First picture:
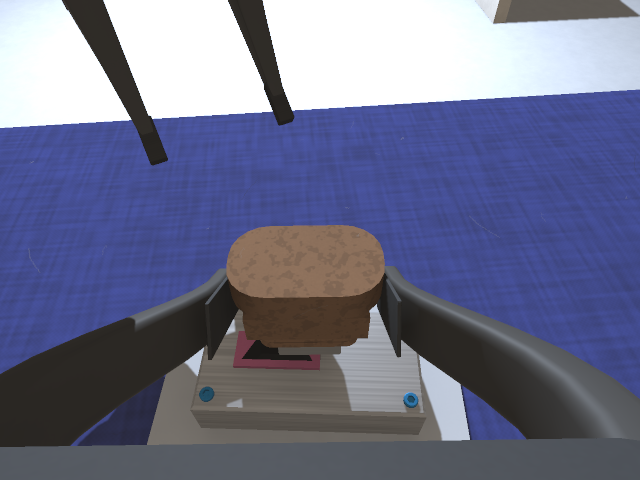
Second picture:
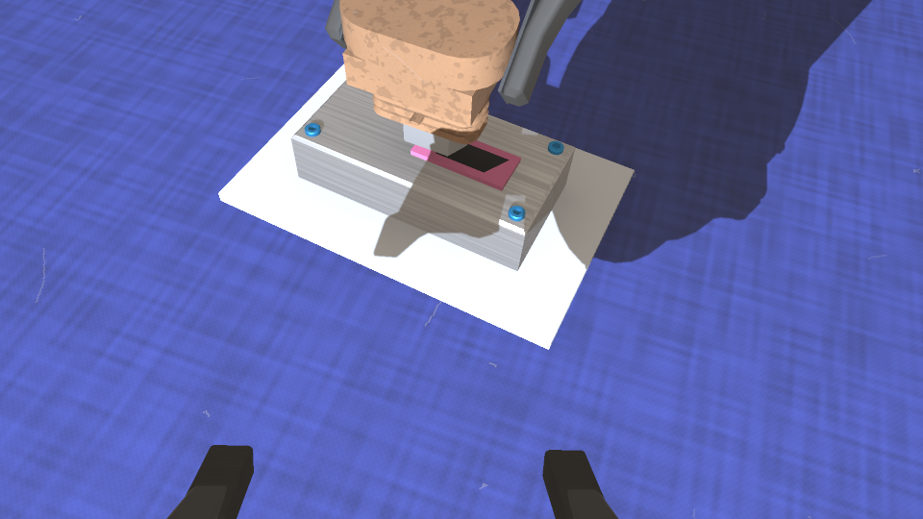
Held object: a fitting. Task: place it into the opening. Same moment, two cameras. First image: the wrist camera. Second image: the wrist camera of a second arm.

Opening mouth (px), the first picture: [278, 349]
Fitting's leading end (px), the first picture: [309, 347]
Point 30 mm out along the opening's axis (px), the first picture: [271, 308]
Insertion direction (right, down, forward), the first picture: [0.01, 0.66, 0.75]
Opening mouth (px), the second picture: [465, 154]
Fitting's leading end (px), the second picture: [430, 141]
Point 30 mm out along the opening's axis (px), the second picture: [471, 82]
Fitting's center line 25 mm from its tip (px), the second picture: [430, 85]
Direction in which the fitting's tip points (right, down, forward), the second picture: [-0.02, 0.55, 0.84]
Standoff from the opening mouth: 0.4 mm
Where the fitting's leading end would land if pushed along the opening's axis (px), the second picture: [430, 142]
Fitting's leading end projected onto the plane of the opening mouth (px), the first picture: [309, 347]

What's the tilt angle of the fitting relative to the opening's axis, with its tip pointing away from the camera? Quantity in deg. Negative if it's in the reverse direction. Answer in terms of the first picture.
-3

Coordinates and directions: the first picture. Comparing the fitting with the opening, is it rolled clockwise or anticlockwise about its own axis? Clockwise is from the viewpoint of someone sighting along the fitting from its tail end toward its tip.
Anticlockwise

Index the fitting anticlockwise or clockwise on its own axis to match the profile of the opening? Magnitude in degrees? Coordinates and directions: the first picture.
3 degrees clockwise

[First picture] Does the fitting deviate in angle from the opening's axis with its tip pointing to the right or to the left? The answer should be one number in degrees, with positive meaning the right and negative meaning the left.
-1
